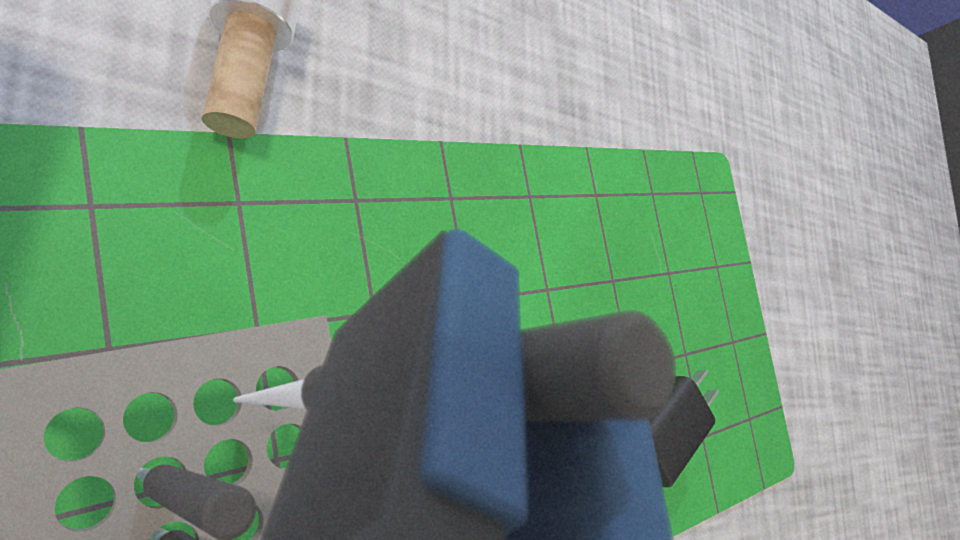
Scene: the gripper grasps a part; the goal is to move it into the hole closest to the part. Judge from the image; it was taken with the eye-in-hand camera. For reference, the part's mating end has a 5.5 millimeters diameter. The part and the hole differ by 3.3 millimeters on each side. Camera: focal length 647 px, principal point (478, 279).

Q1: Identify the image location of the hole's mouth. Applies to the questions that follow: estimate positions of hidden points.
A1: (218, 401)

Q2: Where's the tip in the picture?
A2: (236, 399)

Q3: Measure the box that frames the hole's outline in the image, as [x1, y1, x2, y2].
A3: [193, 378, 242, 425]

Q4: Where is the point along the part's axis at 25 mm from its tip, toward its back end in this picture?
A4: (271, 396)

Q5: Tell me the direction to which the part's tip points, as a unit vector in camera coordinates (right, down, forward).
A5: [-0.57, 0.17, 0.80]

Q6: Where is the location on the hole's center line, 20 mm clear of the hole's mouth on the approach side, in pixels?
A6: (238, 400)

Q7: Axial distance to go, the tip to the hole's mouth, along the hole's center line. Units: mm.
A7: Unclear from nearly end-on: roughly 16 to 35 mm. A look from the side would help.

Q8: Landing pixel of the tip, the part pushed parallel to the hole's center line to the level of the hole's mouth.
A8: (206, 402)

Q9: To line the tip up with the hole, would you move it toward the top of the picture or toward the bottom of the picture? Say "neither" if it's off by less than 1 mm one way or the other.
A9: neither

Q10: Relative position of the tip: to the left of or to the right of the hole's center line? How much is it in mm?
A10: 2.8 mm left

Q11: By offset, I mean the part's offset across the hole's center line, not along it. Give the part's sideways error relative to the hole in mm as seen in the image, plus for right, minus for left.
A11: -2.8 mm
